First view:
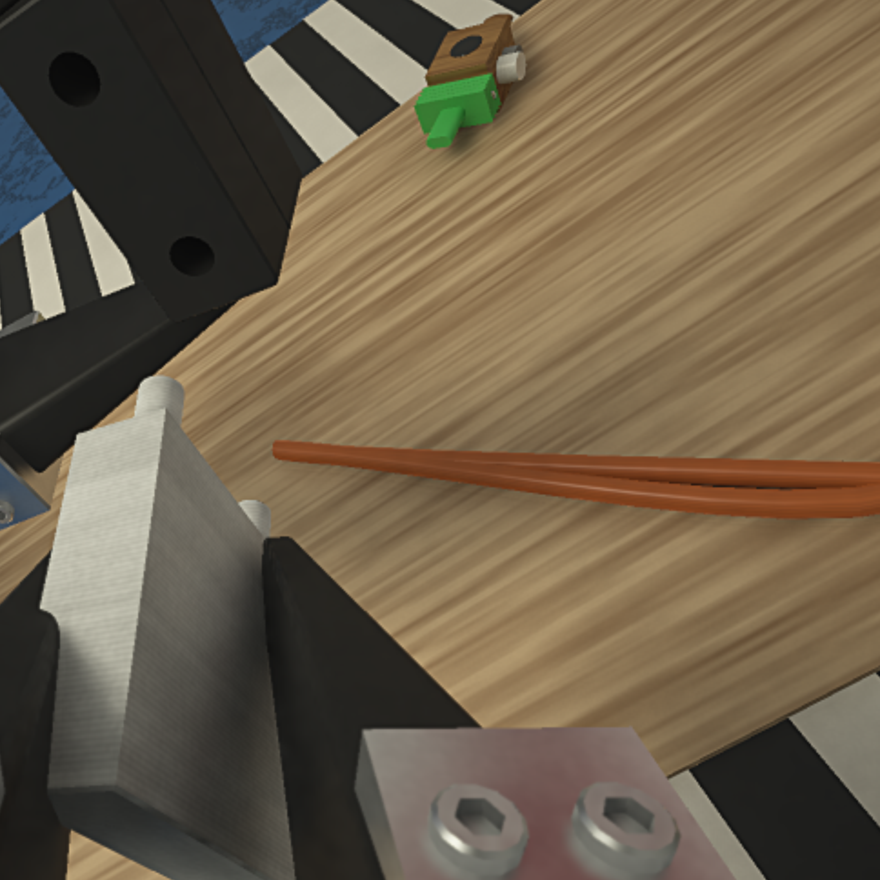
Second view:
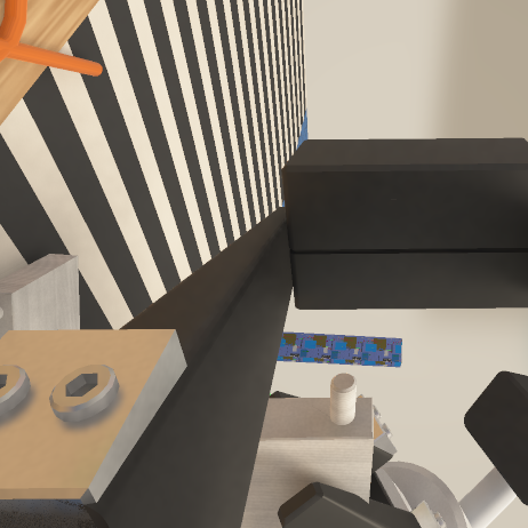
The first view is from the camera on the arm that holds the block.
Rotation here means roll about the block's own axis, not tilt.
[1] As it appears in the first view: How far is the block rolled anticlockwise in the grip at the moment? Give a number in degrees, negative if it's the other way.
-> 28

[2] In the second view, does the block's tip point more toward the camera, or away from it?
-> Toward

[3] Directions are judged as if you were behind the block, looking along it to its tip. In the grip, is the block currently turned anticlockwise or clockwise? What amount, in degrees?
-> Anticlockwise, 28°

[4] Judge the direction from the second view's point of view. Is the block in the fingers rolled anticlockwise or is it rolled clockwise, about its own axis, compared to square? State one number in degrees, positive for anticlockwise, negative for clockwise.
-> -28
